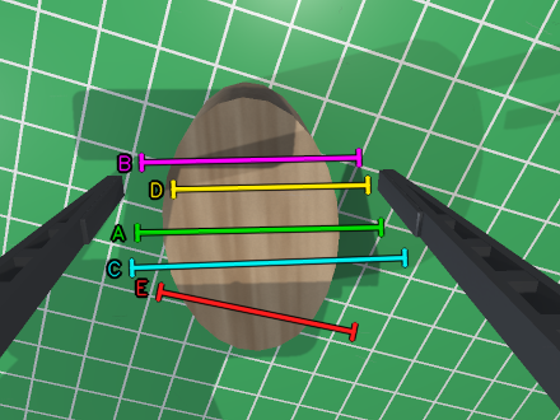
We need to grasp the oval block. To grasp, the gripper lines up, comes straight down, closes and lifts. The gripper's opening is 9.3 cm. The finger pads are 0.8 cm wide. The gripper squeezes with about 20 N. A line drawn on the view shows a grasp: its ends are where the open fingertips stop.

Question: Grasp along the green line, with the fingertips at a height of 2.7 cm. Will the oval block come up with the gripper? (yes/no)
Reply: yes
